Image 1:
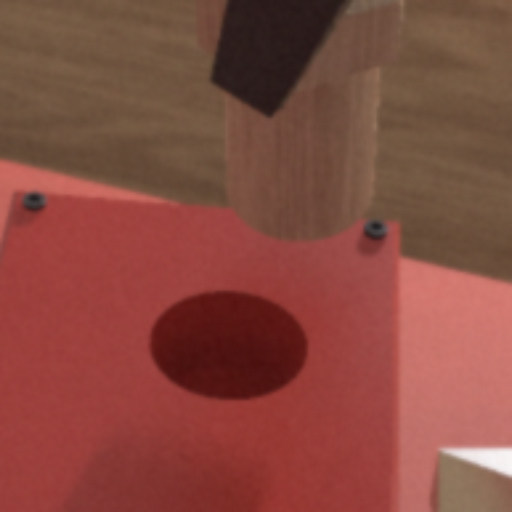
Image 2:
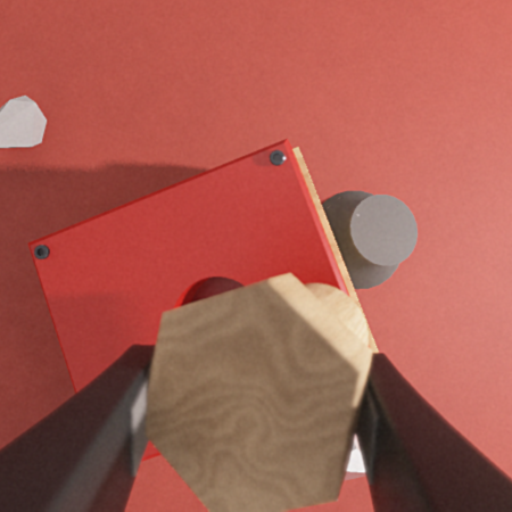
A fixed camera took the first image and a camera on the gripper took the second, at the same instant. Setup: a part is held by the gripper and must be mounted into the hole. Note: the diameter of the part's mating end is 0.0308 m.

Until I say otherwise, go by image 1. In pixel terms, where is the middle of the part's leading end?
(299, 187)
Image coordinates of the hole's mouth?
(228, 343)
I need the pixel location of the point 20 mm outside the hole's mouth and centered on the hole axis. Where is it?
(233, 268)
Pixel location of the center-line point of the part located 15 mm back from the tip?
(300, 136)
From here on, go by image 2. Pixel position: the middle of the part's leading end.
(316, 335)
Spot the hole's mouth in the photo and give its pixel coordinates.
(217, 324)
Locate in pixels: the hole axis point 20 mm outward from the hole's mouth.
(201, 335)
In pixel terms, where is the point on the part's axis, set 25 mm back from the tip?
(296, 353)
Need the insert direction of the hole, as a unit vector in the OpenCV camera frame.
[0.13, 0.07, 0.99]
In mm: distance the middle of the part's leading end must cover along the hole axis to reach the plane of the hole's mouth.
16.4 mm
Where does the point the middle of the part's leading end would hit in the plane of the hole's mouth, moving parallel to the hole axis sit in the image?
(318, 326)
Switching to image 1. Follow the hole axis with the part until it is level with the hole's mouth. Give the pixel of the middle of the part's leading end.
(294, 247)
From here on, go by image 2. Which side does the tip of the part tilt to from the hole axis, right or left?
Right
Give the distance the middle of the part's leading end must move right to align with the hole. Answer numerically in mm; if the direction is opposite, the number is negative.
-34.1
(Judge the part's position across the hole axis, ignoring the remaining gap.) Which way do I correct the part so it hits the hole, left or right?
left
